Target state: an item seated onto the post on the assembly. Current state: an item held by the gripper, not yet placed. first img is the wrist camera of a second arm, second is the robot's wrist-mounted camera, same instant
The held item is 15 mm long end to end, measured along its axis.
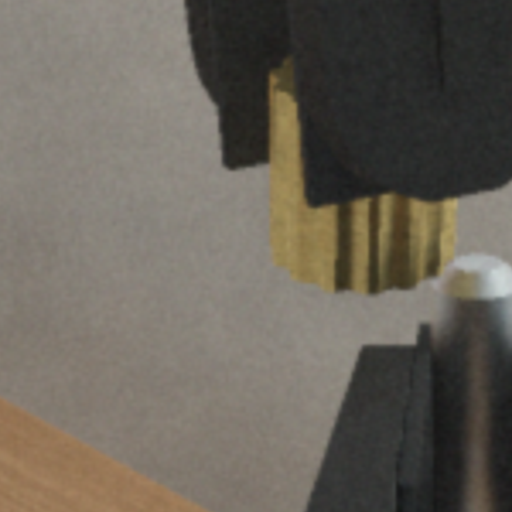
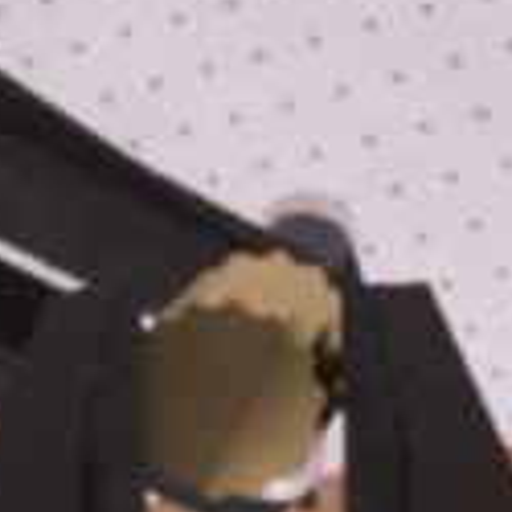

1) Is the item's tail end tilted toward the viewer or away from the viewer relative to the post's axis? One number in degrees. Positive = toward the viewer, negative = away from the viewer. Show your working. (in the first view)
If it were straight, the item would be seen about 71° from end-on
It's seen about 62° from end-on
Its tail end leans 71 - 62 = 9° toward the viewer, so its leading end points away from the viewer
Answer: 9
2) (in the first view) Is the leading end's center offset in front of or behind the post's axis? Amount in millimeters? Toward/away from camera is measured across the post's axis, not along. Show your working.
The first view: leading end at (362, 250), post at (477, 263)
The second view: leading end at (268, 343), post at (275, 462)
Let g be the gap along the axis, d the offset away from the first view's camera, and s the offset to the right in the first view
s ≈ -9.6 mm
In the first view it looks 1.0 mm out along the axis: 0.94 g + 0.33 d + 0.01 s = 1.0
In the second view it looks -1.9 mm across the axis (right is positive): 0.94 d - 0.33 s = -1.9
Solving: g = 3.1 mm, d = -5.4 mm
Answer: 5.4 mm in front
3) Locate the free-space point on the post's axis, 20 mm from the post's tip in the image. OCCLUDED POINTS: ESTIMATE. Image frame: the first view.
(477, 31)
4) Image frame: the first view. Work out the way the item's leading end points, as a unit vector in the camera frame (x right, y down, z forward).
[-0.05, 0.91, 0.41]
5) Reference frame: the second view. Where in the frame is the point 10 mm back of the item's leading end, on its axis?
(239, 380)
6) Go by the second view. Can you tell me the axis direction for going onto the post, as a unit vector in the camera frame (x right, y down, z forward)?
[0.06, -0.17, 0.98]
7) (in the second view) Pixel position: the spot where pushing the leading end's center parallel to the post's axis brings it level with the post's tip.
(270, 331)
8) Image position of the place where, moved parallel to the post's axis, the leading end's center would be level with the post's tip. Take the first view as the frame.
(363, 286)
